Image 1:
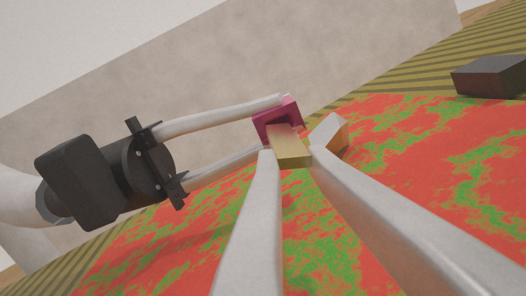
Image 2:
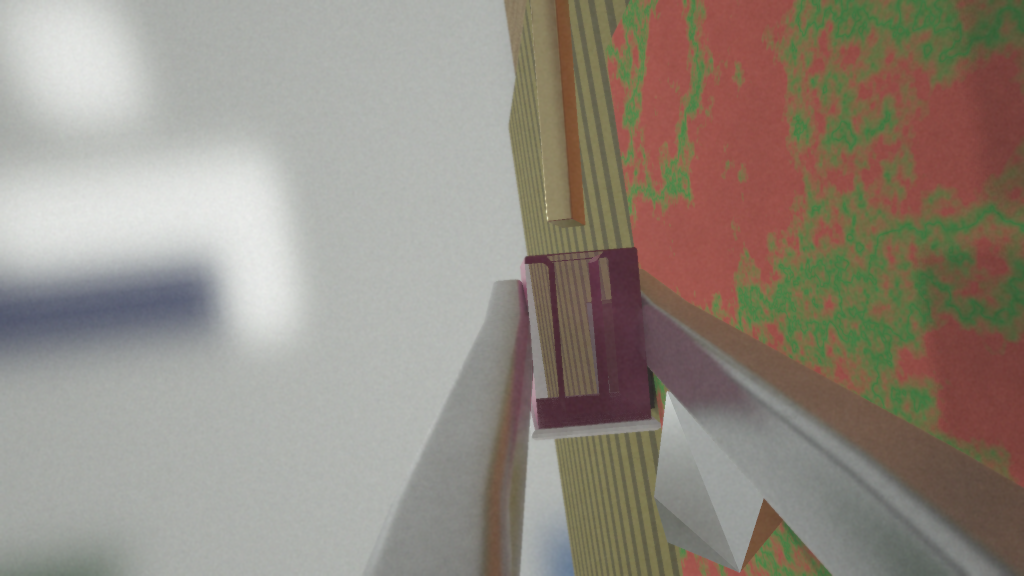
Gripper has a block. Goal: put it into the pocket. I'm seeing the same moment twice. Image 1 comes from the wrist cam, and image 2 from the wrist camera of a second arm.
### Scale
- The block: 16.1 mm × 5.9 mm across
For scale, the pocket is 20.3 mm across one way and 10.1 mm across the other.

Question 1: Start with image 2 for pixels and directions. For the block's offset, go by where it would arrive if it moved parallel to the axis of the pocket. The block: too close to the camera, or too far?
Too close
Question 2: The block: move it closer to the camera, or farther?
Farther
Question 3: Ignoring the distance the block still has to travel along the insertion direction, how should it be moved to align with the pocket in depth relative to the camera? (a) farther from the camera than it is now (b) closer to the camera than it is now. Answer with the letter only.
a
